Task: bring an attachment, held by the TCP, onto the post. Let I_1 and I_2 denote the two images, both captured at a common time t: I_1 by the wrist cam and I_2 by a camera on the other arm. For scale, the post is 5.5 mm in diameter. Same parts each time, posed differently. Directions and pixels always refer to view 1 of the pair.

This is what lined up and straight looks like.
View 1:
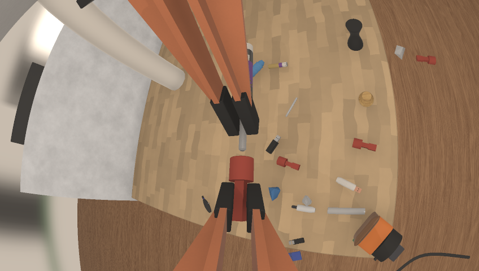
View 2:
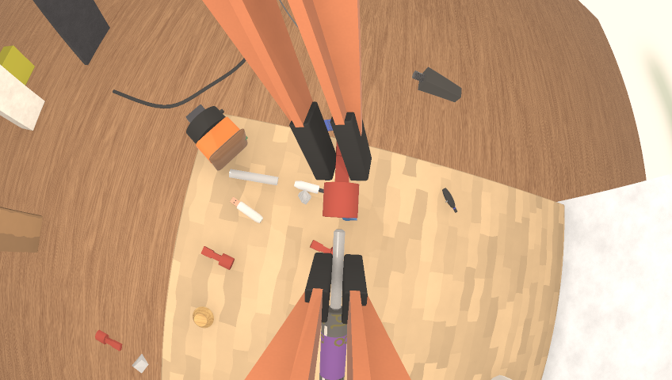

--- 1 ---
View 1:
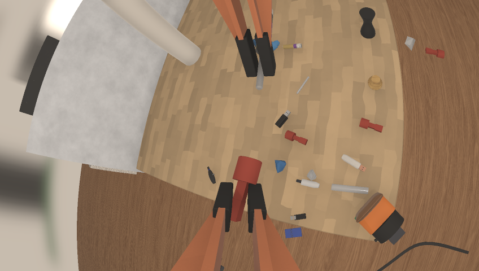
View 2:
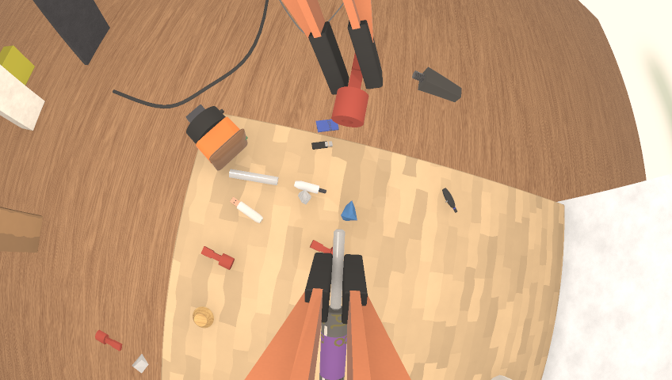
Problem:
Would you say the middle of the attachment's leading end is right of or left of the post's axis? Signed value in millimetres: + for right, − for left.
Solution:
0
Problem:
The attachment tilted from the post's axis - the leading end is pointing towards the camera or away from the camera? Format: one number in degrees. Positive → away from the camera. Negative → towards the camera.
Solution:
-3
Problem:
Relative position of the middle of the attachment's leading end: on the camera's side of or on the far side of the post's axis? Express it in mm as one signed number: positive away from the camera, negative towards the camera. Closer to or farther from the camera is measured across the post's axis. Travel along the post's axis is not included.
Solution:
4
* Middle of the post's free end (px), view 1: (259,88)
